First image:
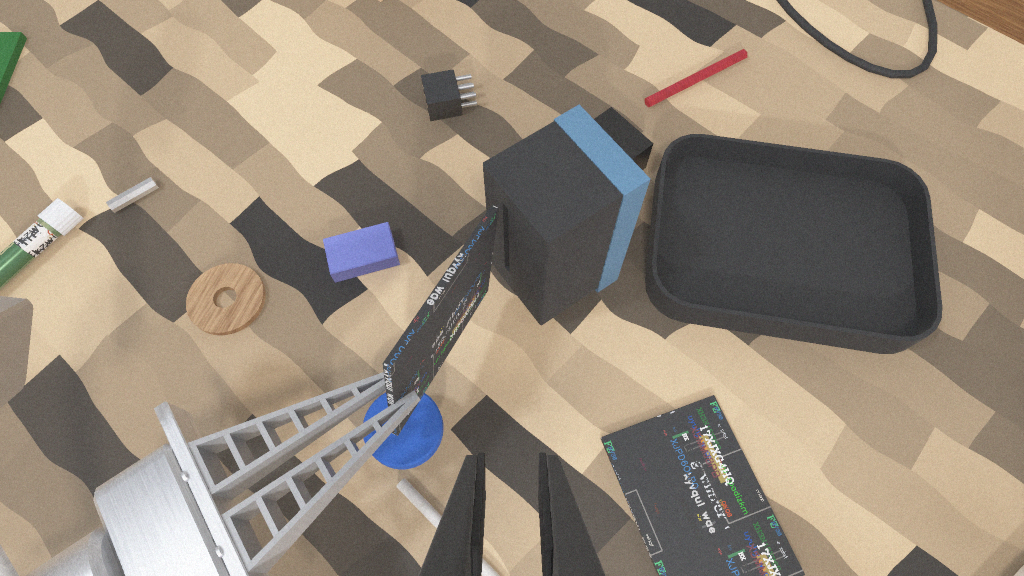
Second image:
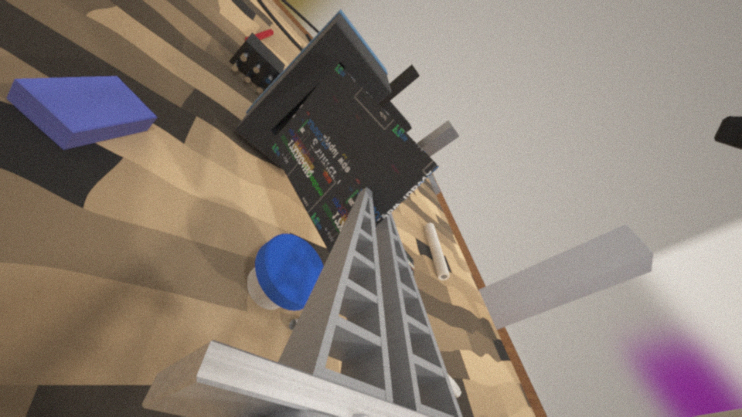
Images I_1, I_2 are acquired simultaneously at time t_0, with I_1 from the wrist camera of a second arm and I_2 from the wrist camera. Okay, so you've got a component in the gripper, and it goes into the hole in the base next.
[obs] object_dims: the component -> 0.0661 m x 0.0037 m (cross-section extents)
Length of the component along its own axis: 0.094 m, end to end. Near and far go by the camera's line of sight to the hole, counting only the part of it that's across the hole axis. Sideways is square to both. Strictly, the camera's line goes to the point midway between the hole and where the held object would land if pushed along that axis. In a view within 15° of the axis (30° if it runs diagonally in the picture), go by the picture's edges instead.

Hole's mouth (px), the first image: (506, 241)
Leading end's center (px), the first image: (489, 250)
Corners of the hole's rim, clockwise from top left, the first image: (502, 202), (508, 209), (509, 273), (504, 267)
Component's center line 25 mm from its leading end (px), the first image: (466, 286)
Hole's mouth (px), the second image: (305, 101)
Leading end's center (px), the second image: (303, 106)
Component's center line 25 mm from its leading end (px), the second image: (320, 130)
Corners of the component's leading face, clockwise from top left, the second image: (336, 61), (340, 65), (274, 147), (269, 145)
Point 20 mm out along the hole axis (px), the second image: (300, 113)
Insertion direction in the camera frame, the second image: [-0.04, -0.64, 0.77]
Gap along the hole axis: 10.0 mm
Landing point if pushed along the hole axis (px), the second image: (305, 101)
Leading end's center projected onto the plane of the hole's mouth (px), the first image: (506, 240)

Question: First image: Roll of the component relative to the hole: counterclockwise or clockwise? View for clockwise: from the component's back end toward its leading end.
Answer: Counterclockwise

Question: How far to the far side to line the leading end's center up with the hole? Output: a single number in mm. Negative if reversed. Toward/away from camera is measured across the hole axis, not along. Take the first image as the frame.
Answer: 0.3

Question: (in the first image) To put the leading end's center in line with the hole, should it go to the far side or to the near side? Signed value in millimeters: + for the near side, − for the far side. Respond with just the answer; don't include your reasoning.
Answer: -0.3

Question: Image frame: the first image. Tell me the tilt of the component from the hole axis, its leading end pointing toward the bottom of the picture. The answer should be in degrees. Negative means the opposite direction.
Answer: -20.1

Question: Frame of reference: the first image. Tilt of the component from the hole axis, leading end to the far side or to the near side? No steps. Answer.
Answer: Far side

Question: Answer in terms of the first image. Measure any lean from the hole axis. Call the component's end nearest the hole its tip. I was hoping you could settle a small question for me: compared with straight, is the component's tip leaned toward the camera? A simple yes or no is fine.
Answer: No

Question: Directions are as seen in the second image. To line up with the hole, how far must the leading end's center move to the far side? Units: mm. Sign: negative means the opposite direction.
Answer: 0.3
